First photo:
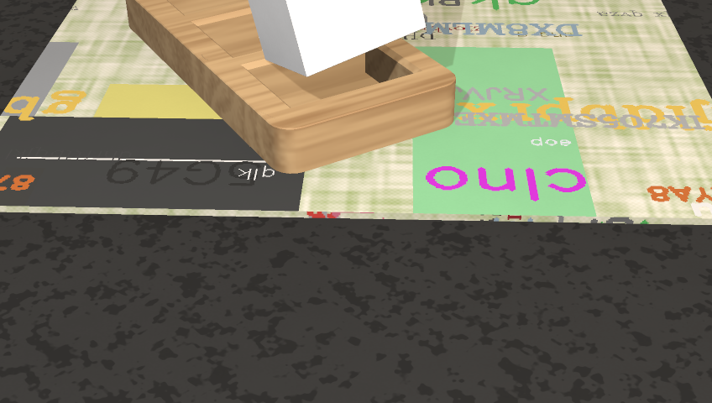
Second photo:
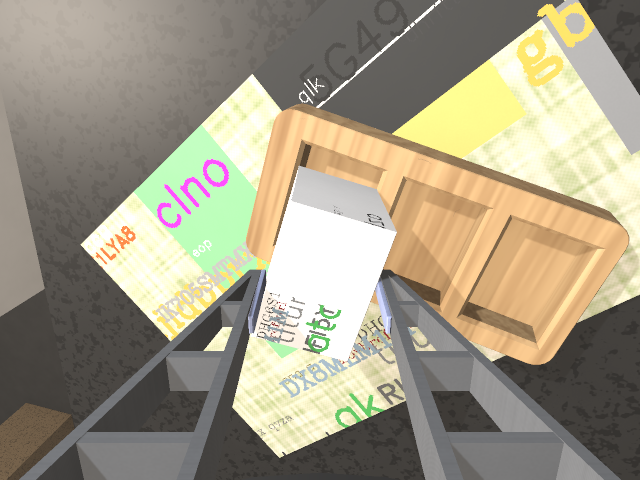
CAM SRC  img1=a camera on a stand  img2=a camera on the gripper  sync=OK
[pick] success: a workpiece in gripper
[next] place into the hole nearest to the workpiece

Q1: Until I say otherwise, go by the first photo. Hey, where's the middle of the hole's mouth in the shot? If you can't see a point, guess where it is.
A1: [331, 67]
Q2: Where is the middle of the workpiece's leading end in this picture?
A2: [344, 44]
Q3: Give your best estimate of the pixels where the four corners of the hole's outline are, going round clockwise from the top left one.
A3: [247, 65], [365, 35], [415, 70], [292, 104]
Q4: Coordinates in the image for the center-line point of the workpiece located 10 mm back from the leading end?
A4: [338, 20]
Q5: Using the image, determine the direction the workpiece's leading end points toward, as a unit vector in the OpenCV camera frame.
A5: [0.23, 0.87, 0.43]
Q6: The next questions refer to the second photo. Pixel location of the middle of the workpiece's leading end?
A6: [320, 230]
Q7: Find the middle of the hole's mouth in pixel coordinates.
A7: [326, 211]
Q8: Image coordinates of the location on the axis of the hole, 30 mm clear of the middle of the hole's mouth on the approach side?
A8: [310, 234]
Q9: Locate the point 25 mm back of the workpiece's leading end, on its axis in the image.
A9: [321, 249]
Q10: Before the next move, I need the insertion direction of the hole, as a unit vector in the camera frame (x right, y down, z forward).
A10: [0.25, -0.39, 0.89]
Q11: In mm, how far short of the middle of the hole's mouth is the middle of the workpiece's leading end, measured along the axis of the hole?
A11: 8 mm
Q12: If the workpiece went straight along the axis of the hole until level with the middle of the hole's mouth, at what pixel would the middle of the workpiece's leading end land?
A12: [324, 224]
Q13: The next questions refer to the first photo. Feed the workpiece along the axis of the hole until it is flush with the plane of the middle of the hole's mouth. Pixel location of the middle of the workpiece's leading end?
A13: [344, 62]
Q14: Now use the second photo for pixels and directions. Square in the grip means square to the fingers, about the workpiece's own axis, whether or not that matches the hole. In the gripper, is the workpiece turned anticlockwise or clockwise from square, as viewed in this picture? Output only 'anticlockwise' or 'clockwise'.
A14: clockwise
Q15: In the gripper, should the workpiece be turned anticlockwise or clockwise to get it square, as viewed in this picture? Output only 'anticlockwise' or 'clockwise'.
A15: anticlockwise
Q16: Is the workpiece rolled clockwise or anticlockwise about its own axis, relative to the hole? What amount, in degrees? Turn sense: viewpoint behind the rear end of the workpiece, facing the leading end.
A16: 0°
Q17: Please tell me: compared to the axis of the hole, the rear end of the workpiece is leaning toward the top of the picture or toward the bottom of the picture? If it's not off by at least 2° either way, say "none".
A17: Up
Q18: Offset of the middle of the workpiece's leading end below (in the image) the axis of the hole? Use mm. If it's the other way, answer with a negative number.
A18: 7
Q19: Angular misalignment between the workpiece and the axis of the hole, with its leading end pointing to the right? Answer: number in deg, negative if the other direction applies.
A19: -14
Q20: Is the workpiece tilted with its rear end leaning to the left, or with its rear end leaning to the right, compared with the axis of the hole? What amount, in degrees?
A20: 14° right
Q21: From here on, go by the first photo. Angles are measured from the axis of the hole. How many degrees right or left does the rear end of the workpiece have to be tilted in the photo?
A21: 13° right.
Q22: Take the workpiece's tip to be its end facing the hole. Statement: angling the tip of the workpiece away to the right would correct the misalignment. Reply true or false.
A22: false
